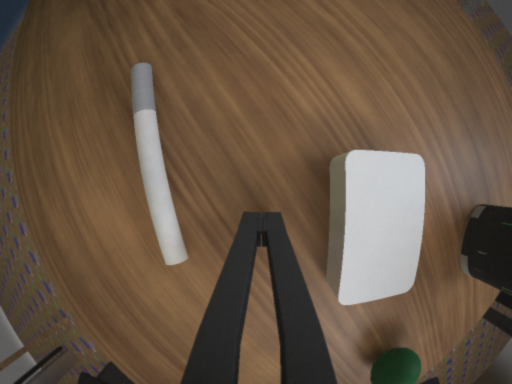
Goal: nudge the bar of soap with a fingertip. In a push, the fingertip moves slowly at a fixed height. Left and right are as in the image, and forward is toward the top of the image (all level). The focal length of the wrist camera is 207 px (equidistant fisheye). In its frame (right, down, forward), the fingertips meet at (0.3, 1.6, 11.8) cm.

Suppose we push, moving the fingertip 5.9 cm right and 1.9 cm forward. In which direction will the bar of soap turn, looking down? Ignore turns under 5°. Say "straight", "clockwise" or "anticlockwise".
clockwise
